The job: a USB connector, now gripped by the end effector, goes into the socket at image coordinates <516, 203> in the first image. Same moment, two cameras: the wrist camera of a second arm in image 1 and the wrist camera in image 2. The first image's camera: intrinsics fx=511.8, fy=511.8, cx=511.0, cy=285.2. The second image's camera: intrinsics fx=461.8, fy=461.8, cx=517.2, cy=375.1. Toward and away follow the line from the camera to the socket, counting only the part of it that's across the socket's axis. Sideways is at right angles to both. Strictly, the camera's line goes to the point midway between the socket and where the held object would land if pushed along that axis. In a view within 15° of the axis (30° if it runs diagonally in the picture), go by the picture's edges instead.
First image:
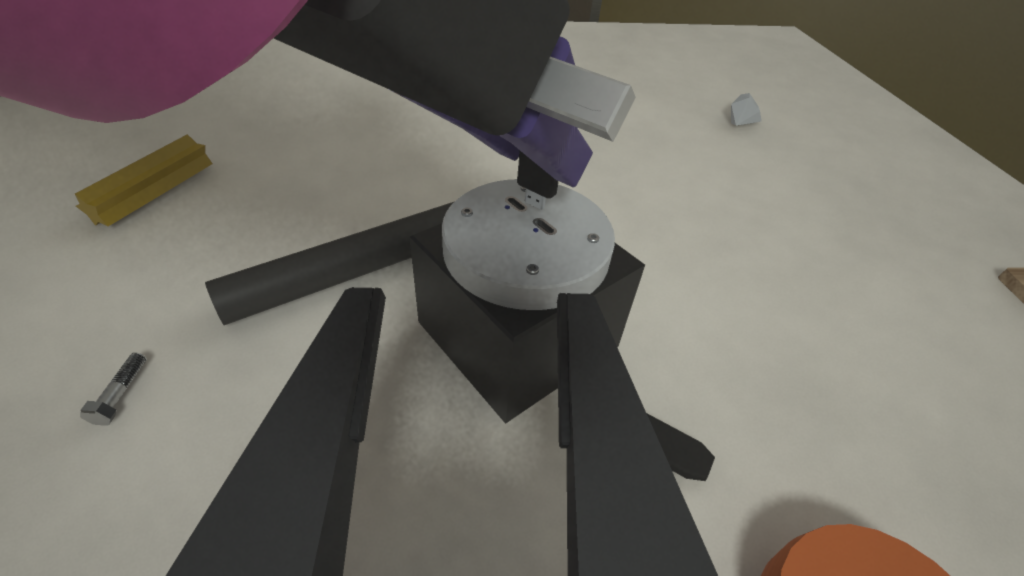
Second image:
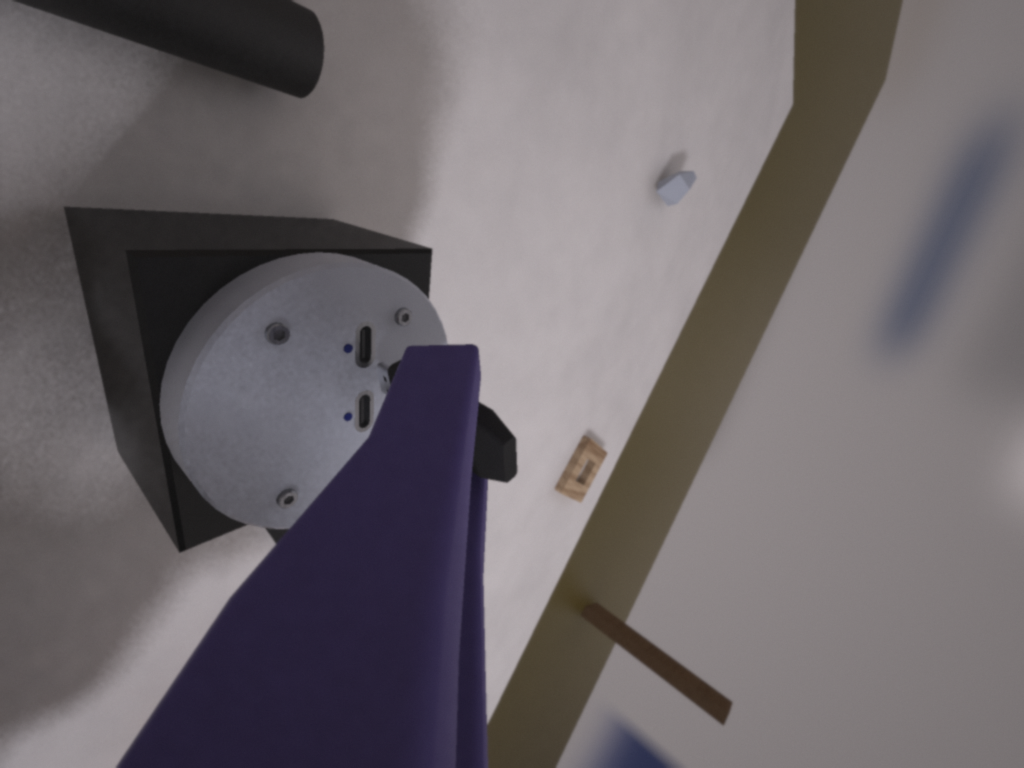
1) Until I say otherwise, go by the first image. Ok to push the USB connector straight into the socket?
No. Roll the USB connector 16 deg clockwise, as seen from its tail end. Move the USB connector 7 mm left and 4 mm farther from the camera. Then guide it straight in.
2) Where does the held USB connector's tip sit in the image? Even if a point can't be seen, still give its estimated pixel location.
(534, 204)
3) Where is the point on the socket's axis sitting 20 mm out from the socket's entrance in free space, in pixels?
(519, 156)
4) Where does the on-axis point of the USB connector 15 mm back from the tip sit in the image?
(538, 169)
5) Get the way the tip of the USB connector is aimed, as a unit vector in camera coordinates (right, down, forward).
[-0.07, 0.69, 0.72]
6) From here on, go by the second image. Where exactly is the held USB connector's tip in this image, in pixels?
(382, 377)
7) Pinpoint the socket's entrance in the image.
(365, 345)
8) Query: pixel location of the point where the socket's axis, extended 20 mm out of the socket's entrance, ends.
(424, 377)
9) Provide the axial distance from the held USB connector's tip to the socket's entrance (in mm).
3 mm
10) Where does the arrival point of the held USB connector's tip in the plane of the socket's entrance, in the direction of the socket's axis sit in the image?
(375, 372)
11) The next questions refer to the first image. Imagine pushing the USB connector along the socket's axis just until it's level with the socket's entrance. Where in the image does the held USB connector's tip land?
(533, 211)
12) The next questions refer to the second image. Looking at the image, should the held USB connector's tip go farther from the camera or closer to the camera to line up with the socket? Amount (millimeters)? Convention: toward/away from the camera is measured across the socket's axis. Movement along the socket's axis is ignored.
Closer, 6 mm
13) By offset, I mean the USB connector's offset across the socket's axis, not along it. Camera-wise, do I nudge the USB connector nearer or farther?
nearer
